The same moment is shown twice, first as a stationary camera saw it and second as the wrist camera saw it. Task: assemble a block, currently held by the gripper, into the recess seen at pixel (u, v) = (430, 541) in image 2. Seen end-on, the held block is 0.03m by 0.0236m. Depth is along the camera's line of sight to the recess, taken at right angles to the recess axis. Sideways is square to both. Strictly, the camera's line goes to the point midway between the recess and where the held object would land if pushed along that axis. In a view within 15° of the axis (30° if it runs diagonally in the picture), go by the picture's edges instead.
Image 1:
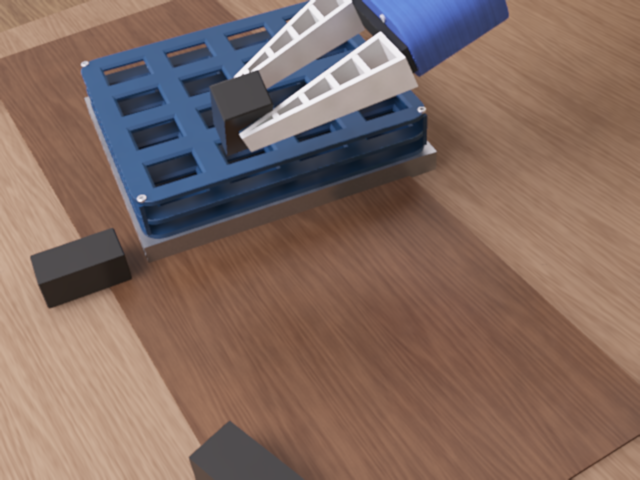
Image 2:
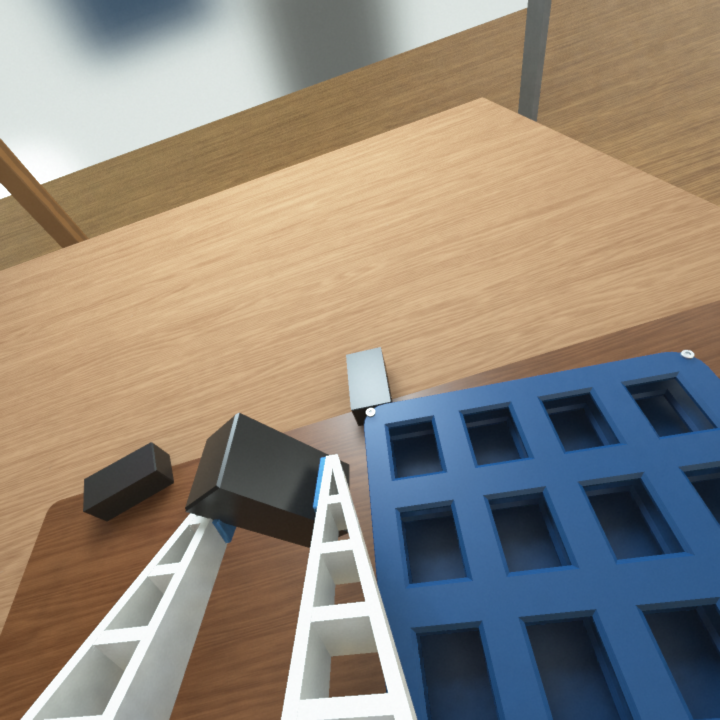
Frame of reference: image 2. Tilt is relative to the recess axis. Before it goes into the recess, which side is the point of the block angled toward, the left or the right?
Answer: It's angled toward the right.
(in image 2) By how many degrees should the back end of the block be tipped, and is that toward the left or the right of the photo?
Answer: 27°, toward the right.
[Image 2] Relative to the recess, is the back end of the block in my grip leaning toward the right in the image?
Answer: No
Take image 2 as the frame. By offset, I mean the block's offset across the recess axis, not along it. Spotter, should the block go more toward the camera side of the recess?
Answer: Yes
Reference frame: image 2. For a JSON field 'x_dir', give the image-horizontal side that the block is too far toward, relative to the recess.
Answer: left
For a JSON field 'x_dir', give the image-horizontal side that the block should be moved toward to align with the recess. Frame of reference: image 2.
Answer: right
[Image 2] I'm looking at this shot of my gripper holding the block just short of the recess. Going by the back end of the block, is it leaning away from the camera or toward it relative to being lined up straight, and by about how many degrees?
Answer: Away from the camera, 19°
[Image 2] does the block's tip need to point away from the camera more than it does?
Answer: yes
